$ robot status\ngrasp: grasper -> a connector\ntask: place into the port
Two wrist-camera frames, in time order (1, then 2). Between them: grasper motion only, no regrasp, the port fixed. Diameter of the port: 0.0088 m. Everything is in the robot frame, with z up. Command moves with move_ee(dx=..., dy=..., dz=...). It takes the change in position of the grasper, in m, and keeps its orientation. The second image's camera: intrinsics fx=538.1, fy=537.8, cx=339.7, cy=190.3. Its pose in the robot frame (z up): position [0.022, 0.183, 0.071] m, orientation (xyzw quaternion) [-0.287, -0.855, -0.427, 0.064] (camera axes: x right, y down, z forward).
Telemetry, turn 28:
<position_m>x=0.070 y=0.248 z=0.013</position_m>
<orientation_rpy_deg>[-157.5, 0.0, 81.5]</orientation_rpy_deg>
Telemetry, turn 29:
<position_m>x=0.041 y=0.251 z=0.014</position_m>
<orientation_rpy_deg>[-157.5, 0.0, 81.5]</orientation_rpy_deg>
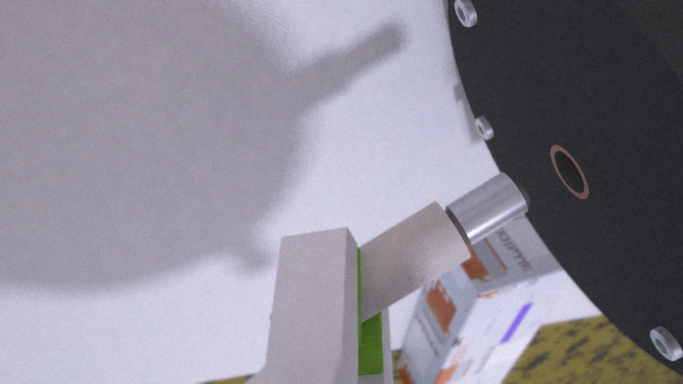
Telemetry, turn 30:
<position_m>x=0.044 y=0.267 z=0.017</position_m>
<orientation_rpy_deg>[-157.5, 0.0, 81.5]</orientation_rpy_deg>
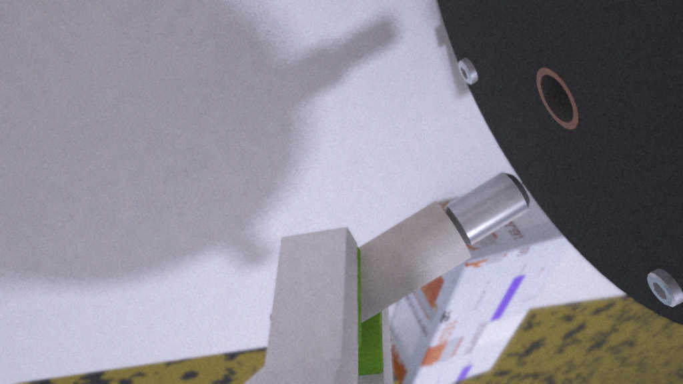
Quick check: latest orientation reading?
[-157.5, 0.0, 81.5]

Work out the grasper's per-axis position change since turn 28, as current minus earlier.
x=-0.026 y=0.019 z=0.004

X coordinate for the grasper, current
0.044 m
